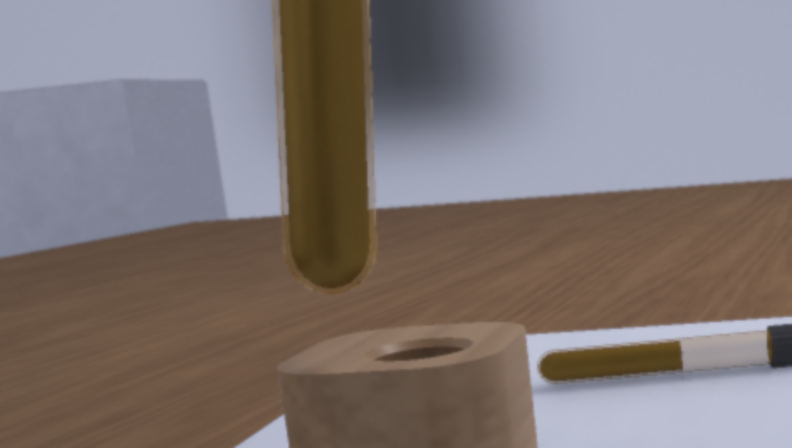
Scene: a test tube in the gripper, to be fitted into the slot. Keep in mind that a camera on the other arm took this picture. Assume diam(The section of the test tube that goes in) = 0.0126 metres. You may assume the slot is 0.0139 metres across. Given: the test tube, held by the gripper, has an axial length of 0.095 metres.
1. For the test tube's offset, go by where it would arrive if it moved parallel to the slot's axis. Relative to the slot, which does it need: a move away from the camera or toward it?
away
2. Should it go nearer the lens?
No
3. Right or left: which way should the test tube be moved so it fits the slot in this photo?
right
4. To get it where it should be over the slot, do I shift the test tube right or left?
right
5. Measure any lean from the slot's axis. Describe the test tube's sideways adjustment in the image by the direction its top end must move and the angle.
Left, 5.5°
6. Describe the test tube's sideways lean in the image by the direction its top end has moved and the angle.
Right, 5.5°
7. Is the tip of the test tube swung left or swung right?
It's swung left.
